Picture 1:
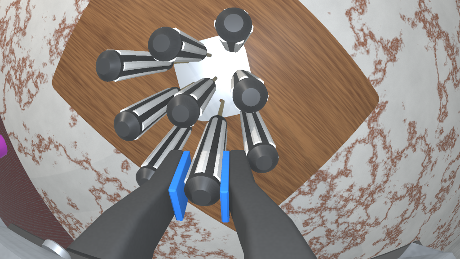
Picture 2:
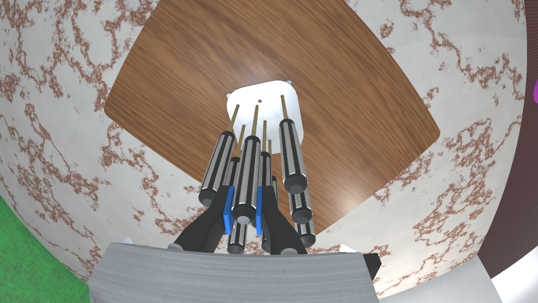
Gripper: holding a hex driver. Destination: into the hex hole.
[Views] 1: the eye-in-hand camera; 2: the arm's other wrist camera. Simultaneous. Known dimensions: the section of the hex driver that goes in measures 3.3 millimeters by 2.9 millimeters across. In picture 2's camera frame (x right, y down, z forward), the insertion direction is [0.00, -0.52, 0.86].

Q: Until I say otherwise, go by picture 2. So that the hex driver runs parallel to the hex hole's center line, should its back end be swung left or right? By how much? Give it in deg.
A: 0°
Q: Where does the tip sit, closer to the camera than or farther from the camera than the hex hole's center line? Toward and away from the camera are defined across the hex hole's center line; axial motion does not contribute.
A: farther
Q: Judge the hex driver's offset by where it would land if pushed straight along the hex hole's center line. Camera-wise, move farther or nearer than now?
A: Nearer
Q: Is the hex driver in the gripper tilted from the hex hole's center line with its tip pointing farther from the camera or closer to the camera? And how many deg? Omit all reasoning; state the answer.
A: 0°
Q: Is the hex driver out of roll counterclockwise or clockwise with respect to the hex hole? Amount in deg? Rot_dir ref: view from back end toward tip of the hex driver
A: Unclear from this view: probably between 35° clockwise and 36° counterclockwise. A closer look or another angle would help.
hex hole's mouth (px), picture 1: (221, 100)
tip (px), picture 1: (223, 101)
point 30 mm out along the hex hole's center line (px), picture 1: (219, 107)
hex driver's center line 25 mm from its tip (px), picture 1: (221, 107)
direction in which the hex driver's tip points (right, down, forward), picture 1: [0.01, -0.32, 0.95]
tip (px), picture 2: (257, 106)
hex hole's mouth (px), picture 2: (259, 101)
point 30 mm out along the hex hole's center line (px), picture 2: (258, 112)
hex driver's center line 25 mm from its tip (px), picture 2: (255, 116)
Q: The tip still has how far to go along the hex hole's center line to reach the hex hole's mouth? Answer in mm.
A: Can't tell exactly at this size: about 4 to 29 mm. A closer look would settle it.
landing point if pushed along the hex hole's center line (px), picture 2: (257, 102)
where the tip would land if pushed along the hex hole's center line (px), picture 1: (223, 99)
